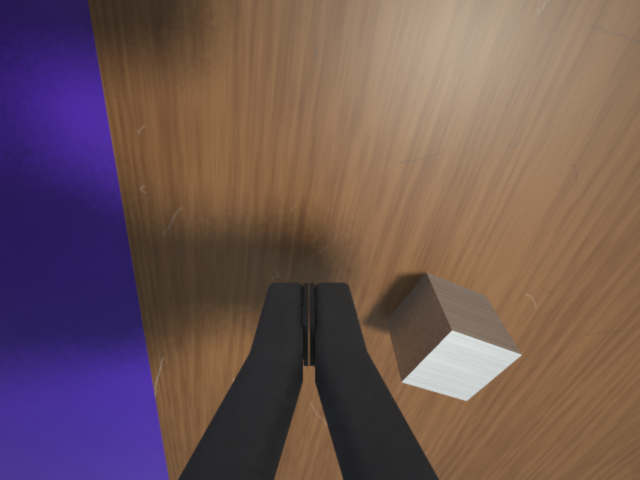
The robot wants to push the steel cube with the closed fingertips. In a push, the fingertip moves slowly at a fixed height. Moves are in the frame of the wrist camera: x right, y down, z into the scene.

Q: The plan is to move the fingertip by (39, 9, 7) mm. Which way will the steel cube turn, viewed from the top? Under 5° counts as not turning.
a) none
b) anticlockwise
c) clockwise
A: c
